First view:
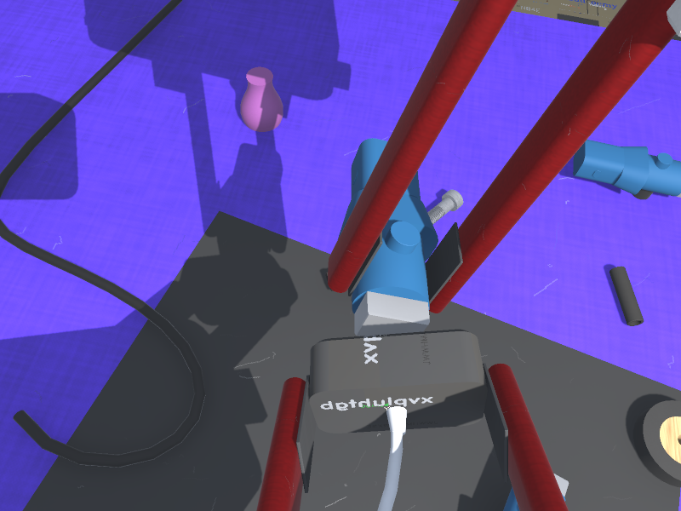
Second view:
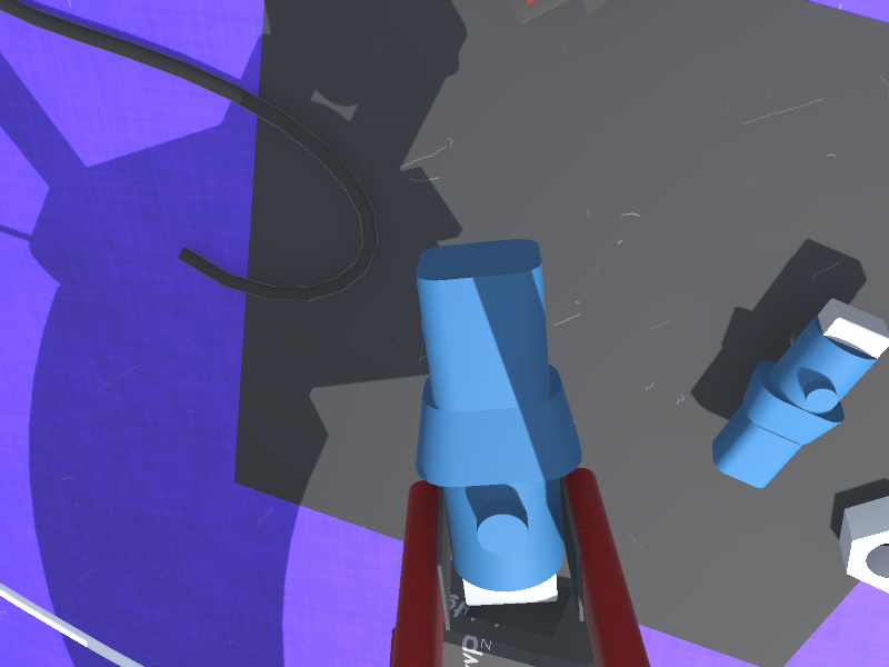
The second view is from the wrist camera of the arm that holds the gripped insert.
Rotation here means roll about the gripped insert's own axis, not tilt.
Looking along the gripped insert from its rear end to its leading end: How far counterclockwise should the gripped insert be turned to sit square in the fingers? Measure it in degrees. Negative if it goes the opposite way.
+2

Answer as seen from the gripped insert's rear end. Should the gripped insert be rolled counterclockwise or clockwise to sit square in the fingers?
counterclockwise
